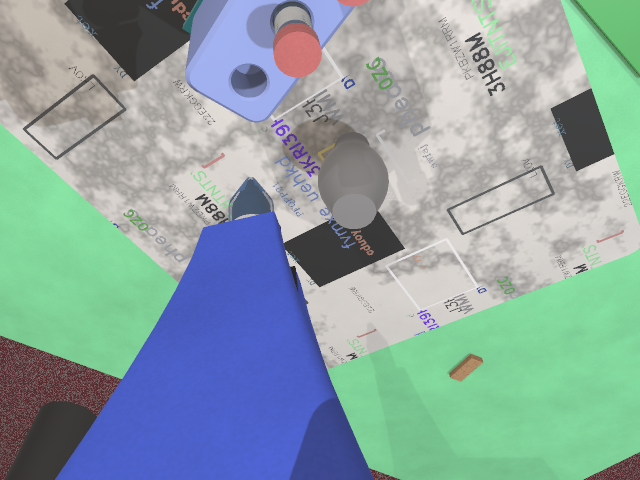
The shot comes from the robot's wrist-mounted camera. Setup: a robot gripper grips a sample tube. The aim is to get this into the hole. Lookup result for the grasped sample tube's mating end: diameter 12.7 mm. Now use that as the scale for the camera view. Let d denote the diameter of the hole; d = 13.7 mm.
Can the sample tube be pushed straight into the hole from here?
Yes. It's lined up and straight, so slide it straight in.
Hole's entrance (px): (249, 82)
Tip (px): (250, 181)
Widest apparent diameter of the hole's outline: 37 px
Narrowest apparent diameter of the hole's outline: 33 px
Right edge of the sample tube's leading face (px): (256, 181)
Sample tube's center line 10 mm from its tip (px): (251, 202)
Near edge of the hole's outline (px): (248, 65)
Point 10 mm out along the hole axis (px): (249, 96)
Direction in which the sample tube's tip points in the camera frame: [-0.11, -0.71, 0.70]
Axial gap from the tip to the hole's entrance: 59 mm
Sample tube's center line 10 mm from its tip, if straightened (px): (251, 203)
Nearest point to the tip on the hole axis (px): (252, 181)
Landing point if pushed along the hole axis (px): (248, 82)
